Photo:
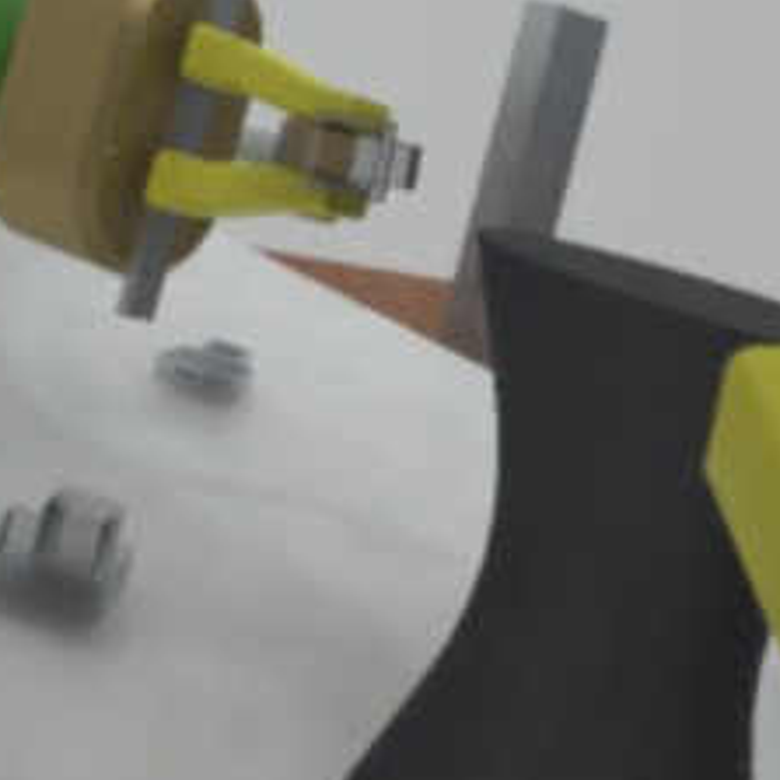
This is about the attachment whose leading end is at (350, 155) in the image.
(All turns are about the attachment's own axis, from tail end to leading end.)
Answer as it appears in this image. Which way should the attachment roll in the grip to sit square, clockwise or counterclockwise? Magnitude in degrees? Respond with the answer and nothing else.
clockwise, 4 degrees

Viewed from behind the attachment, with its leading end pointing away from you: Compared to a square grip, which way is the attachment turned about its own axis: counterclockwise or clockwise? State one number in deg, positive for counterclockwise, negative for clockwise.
-4

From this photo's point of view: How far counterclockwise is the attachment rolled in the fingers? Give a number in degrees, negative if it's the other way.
4
